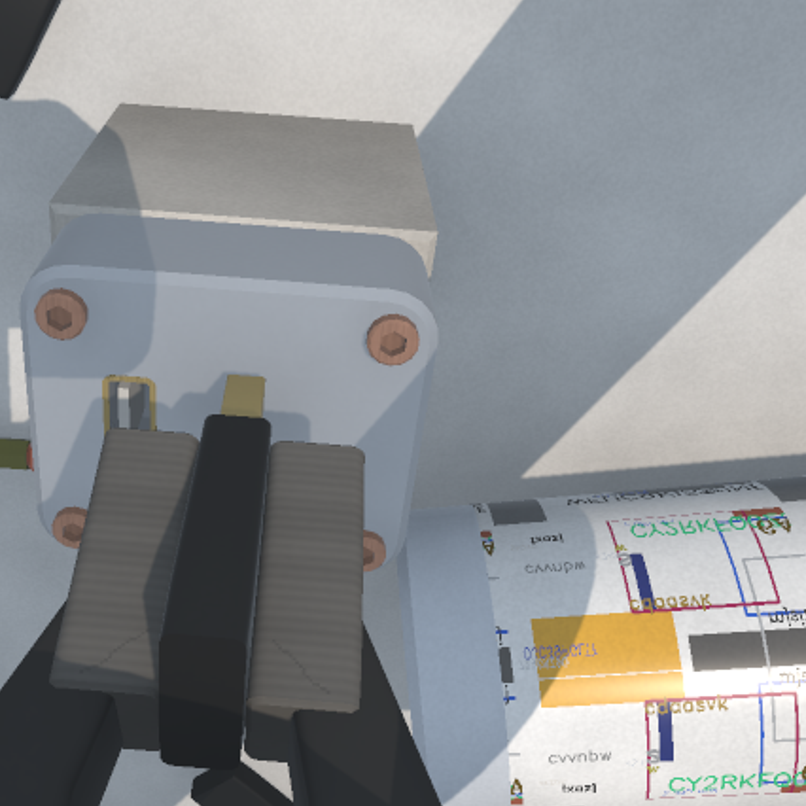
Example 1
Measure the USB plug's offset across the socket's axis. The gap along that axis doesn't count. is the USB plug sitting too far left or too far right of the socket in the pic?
too far right

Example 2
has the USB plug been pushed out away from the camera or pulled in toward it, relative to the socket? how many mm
pulled in toward the camera, 7 mm

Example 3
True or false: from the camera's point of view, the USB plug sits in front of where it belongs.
True

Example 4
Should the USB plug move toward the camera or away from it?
away
